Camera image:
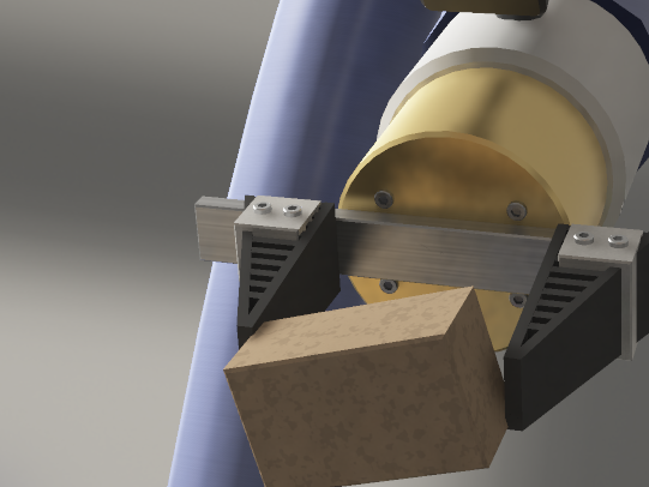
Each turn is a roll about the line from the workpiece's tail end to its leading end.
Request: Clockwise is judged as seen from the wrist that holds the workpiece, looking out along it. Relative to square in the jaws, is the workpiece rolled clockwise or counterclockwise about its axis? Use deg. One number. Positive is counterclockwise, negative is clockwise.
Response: -16
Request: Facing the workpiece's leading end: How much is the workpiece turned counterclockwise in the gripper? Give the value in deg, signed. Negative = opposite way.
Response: 16
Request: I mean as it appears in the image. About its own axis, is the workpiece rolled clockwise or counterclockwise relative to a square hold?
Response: Counterclockwise
